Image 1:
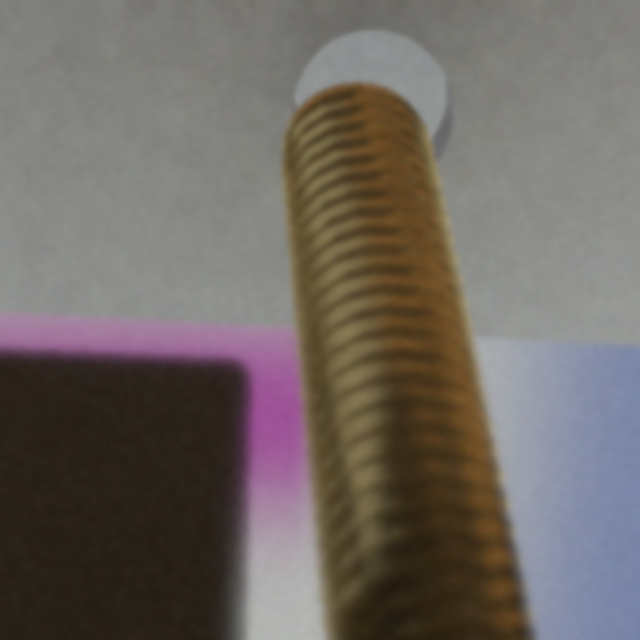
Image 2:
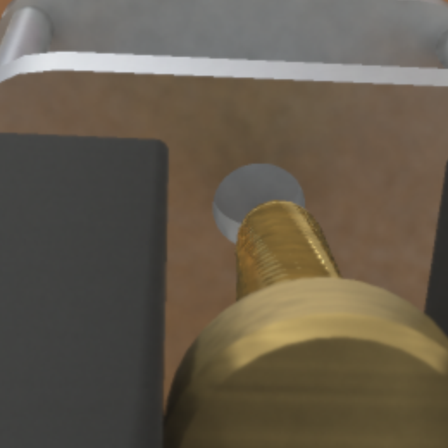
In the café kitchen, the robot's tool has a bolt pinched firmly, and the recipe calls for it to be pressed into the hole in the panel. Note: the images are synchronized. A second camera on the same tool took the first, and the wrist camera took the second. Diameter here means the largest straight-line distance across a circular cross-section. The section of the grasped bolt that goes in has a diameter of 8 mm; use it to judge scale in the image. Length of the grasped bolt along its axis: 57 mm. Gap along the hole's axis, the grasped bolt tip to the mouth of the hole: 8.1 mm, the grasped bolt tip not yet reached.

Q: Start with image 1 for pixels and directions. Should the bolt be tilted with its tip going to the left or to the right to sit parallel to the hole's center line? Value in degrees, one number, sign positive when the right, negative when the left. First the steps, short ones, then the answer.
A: Tip at [355, 148]
30 mm back along its center line: [411, 515]
If it were straight, that would be at [369, 344]
The difference has a component of 38.8 px to the right
At about 25.97 px/mm, that's 38.8 / 25.97 = 1.5 mm
Its tail end leans asin(1.5 / 30) = 3° that way, so its tip points to the left
=> 3
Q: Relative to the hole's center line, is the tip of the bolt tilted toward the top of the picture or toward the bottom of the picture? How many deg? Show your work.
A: Tip at [355, 148]
30 mm back along its center line: [411, 515]
If it were straight, that would be at [369, 344]
The difference has a component of 182.0 px toward the bottom of the picture
At about 24.24 px/mm, that's 182.0 / 24.24 = 7.5 mm
Its tail end leans asin(7.5 / 30) = 14° that way, so its tip points toward the top of the picture
=> up, 14°
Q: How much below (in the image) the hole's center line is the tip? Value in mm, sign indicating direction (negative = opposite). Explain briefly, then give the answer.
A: Tip at [355, 148], hole at [373, 113]
Gap along the axis ≈ 8.1 mm
Pushed straight in, it lands at [352, 113]
Its miss has a component of 0.5 px toward the top of the picture
Scale that way ≈ 18.32 px/mm
Offset = 0.5 / 18.32 = 0.0 mm
=> 0.0
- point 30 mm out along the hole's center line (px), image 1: [393, 277]
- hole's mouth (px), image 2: [259, 207]
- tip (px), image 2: [279, 242]
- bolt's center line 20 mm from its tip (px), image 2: [290, 293]
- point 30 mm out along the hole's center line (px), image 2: [291, 369]
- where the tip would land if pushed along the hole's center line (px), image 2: [271, 206]
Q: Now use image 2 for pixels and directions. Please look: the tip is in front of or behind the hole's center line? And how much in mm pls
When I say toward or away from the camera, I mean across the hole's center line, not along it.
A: behind, 0.2 mm
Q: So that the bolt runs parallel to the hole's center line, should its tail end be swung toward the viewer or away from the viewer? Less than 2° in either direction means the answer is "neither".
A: away
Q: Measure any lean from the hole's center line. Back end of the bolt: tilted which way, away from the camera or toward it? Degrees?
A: Toward the camera, 15°
